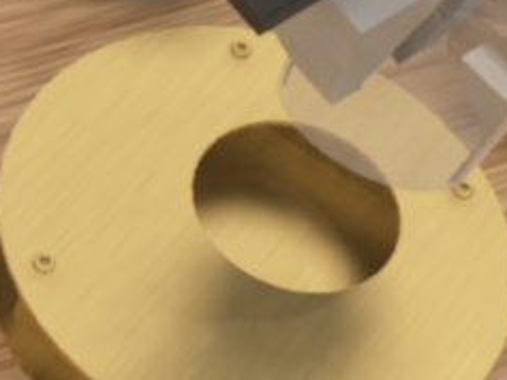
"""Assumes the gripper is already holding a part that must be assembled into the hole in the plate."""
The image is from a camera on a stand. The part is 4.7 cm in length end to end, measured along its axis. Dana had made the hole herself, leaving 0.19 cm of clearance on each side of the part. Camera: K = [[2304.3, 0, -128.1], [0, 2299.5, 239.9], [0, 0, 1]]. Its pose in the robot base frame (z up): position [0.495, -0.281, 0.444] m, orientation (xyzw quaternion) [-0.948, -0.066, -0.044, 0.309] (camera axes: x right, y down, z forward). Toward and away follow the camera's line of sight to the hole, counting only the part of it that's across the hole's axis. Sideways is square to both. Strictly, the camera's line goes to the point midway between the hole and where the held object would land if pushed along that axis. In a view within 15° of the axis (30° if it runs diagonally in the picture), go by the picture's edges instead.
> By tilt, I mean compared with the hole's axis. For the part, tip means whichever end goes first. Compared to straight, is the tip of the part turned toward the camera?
Yes
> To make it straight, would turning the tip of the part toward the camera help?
No
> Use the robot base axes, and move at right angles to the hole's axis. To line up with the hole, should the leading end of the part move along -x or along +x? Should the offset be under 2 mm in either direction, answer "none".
-x
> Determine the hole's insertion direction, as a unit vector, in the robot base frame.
[0.00, 0.00, -1.00]
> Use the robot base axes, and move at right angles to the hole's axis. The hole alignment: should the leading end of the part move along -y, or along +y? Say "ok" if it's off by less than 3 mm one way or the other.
+y
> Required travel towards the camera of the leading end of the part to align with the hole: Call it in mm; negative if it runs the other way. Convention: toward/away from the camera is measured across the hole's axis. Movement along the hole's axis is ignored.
-2
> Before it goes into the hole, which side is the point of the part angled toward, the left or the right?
It's angled toward the left.
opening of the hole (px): (296, 204)
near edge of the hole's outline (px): (260, 279)
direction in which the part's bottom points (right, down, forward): [-0.33, 0.74, 0.59]
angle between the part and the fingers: 31°
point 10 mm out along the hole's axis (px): (308, 178)
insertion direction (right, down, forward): [-0.12, 0.58, 0.81]
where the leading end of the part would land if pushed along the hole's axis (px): (324, 224)
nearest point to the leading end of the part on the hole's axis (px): (343, 102)
